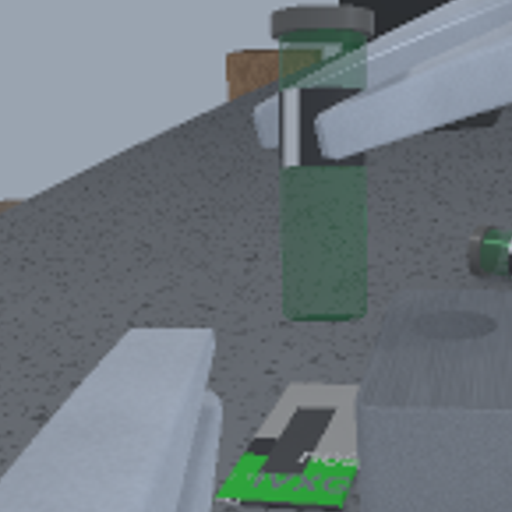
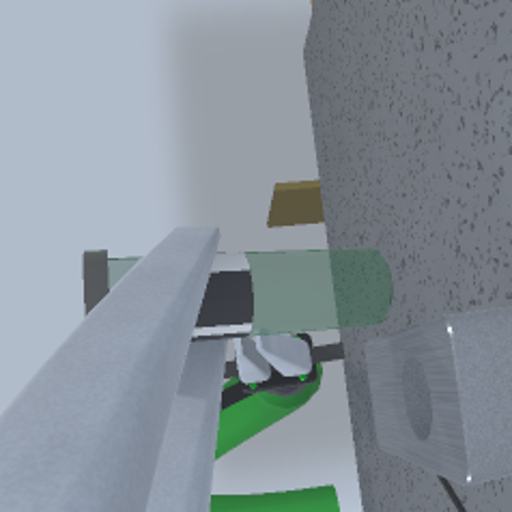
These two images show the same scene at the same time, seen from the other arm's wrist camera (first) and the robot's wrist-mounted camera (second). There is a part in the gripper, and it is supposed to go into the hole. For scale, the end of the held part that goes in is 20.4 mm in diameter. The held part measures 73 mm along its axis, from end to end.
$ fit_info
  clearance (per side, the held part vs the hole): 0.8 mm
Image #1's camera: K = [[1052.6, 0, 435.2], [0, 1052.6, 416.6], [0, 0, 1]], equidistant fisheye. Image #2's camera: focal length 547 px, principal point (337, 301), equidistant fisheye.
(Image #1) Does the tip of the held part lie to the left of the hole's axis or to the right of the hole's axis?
Left
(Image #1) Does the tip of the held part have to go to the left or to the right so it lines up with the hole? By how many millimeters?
Right, 31.0 mm
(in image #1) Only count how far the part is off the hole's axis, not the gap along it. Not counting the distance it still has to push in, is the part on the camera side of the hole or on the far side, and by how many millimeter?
On the camera side, 4.2 mm.
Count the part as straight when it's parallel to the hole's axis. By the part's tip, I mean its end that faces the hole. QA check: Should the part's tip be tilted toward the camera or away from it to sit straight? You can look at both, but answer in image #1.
The tip should be tilted 13.5° away from the camera.
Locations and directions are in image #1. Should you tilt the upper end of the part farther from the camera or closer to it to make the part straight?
closer
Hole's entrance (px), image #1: (453, 324)
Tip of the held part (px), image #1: (325, 317)
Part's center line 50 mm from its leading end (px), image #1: (322, 109)
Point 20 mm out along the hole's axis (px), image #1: (452, 246)
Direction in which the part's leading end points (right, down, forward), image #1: [0.01, 0.98, 0.19]
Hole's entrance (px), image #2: (416, 398)
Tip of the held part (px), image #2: (375, 286)
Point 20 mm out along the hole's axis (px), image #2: (338, 410)
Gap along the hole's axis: 4.3 mm
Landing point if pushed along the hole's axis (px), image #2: (390, 284)
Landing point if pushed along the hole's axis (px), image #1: (326, 334)
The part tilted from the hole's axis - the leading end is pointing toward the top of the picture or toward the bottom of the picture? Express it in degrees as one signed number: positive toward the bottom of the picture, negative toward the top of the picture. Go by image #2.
1.2
